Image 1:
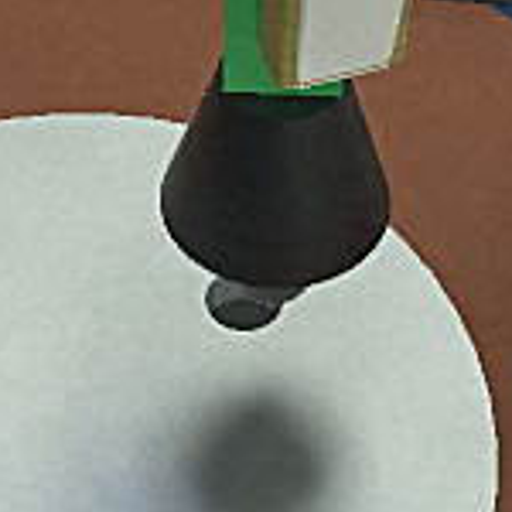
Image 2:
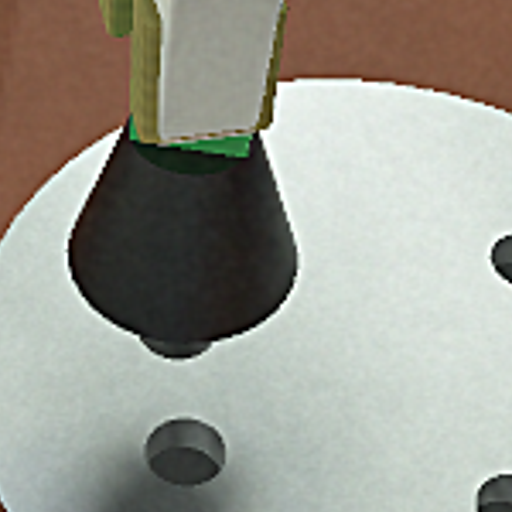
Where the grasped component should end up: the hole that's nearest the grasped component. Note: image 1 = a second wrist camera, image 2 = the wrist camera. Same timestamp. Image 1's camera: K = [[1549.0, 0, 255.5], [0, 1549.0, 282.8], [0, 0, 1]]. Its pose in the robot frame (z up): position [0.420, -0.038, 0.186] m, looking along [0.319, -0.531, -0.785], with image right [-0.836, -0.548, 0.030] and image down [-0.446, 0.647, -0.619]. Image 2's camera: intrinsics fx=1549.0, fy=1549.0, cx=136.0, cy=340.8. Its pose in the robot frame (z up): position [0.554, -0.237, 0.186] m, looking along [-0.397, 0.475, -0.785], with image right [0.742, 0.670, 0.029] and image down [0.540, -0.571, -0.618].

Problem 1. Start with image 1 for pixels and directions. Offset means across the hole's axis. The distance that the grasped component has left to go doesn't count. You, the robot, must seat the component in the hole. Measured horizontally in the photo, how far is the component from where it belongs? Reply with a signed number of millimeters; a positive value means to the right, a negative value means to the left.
+3.3 mm
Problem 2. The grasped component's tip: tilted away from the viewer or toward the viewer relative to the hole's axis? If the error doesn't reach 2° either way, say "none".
none
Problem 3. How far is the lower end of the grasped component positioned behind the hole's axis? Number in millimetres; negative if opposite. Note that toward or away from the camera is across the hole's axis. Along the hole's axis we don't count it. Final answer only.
-7.5
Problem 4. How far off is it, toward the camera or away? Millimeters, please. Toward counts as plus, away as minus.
+7.5 mm
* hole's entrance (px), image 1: [244, 299]
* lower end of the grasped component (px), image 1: [270, 273]
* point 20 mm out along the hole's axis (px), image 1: [248, 201]
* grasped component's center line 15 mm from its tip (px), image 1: [275, 193]
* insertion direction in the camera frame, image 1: [-0.03, 0.62, 0.79]
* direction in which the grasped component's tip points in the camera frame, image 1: [-0.03, 0.62, 0.79]
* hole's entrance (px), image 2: [185, 451]
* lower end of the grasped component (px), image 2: [176, 329]
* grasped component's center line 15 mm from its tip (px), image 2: [183, 248]
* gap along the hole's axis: 15.2 mm
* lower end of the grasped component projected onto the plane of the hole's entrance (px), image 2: [171, 401]
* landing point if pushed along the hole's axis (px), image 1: [266, 345]
